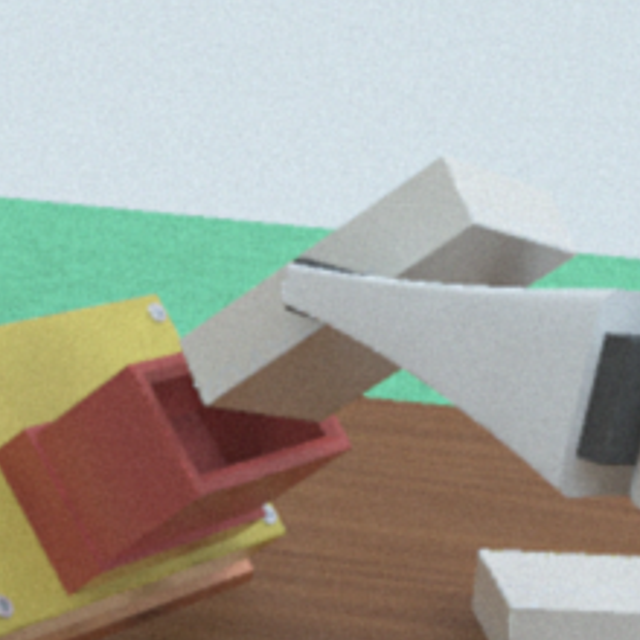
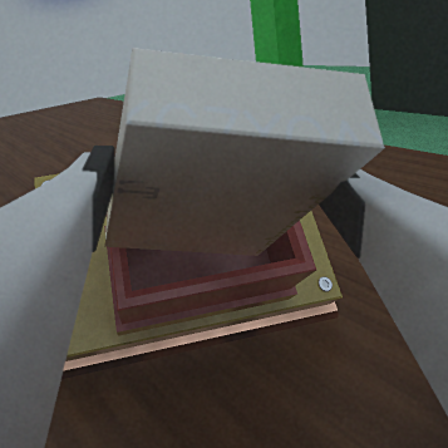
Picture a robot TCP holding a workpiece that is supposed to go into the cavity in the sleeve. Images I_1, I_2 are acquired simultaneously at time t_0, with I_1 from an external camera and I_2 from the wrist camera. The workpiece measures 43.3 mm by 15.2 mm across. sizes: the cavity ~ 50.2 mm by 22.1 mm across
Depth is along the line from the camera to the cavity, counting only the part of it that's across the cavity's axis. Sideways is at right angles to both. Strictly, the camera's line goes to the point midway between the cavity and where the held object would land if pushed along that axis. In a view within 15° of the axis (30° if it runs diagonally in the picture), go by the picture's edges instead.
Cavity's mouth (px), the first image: (246, 406)
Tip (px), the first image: (250, 383)
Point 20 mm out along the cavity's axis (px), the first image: (310, 361)
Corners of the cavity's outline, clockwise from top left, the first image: (152, 379), (285, 346), (332, 432), (203, 472)
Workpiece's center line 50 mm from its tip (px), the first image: (436, 258)
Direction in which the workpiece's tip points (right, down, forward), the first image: [-0.74, 0.45, 0.50]
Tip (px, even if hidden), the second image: (182, 224)
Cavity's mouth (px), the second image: (207, 235)
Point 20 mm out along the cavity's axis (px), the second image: (216, 214)
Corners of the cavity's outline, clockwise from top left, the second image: (121, 214), (274, 187), (297, 256), (131, 289)
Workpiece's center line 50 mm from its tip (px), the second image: (227, 146)
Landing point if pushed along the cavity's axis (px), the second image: (180, 233)
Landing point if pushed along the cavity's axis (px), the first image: (220, 405)
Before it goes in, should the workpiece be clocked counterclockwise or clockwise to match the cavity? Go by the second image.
counterclockwise
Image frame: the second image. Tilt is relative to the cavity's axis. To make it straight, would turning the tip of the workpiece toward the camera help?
No
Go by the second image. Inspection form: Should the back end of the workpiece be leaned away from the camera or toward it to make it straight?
The back end should be leaned 3° toward the camera.
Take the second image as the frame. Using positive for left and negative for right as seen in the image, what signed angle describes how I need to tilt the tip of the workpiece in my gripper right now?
-6°
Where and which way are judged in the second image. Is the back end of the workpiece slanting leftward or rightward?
It slants rightward.
